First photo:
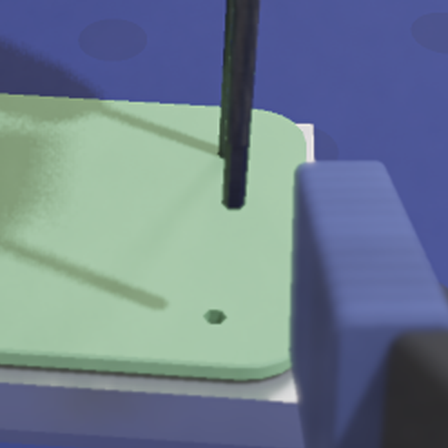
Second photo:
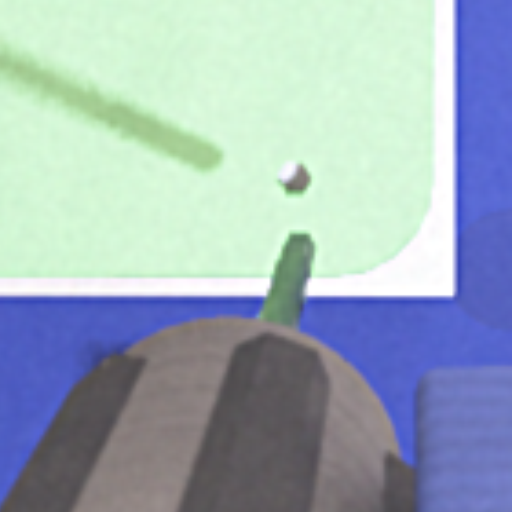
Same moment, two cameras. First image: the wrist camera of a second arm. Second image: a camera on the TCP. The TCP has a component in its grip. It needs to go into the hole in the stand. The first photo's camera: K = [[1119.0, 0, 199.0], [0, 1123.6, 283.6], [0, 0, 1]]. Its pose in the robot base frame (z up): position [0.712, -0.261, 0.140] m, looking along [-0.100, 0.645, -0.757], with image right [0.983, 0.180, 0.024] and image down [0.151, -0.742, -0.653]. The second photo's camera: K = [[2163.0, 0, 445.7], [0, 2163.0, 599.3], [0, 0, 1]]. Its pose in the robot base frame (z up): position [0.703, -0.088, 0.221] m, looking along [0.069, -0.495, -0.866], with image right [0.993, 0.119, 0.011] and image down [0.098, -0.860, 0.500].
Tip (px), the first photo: (233, 205)
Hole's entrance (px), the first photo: (215, 316)
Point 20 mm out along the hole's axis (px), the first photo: (221, 203)
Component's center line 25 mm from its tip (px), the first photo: (244, 29)
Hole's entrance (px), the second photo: (294, 178)
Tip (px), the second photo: (299, 246)
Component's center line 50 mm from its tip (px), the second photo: (261, 384)
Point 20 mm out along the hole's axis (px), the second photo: (282, 214)
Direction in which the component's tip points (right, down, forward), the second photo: [-0.01, -0.34, 0.94]
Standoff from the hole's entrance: 21.6 mm
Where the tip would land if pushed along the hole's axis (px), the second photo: (311, 205)
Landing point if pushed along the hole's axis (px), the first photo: (225, 329)
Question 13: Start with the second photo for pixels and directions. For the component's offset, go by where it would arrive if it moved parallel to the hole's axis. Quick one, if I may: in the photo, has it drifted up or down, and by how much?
Down, 2.6 mm
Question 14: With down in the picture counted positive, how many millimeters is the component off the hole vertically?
2.6 mm
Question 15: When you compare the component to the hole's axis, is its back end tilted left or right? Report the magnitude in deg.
0°
